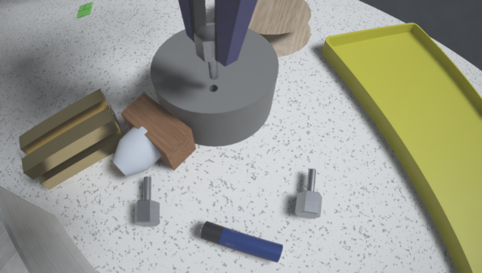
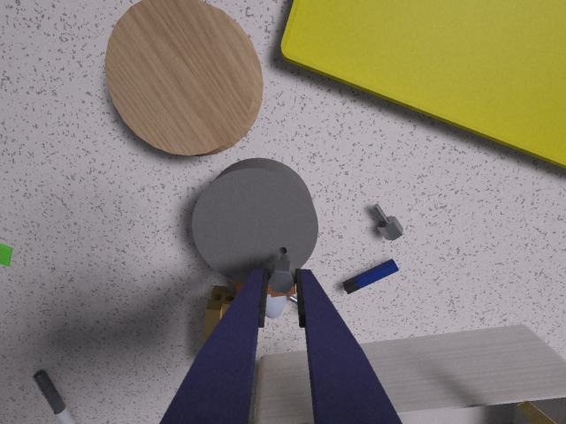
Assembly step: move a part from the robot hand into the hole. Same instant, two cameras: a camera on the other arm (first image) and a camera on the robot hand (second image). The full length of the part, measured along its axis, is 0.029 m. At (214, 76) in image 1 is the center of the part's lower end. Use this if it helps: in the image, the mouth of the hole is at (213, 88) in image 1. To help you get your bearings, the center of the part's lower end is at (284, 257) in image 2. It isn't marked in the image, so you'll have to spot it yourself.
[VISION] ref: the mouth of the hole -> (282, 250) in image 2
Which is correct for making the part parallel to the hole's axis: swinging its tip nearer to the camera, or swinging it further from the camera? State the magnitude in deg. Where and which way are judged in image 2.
nearer, 2 degrees
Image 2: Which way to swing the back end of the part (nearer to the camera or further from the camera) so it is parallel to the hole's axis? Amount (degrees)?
further, 2 degrees
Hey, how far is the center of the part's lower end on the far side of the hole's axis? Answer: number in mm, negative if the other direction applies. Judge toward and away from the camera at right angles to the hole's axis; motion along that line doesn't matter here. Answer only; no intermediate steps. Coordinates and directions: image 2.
-0.6
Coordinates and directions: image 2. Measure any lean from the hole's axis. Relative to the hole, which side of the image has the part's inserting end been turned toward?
Right
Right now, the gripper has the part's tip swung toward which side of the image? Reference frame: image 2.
Right
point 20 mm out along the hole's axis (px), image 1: (210, 62)
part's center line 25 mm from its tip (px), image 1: (210, 38)
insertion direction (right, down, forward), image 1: [-0.03, 0.50, 0.87]
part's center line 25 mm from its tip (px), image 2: (281, 279)
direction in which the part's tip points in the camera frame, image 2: [0.06, -0.31, 0.95]
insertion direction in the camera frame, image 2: [0.00, -0.34, 0.94]
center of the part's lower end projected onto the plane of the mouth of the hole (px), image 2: (284, 250)
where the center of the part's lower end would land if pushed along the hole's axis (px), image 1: (215, 88)
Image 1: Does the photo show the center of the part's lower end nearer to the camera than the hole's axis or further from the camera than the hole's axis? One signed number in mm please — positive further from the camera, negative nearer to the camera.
-0.4
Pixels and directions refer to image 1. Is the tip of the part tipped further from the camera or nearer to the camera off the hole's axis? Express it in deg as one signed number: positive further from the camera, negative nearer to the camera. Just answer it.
-4
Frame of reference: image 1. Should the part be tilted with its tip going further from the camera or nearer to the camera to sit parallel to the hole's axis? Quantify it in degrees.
further, 4 degrees
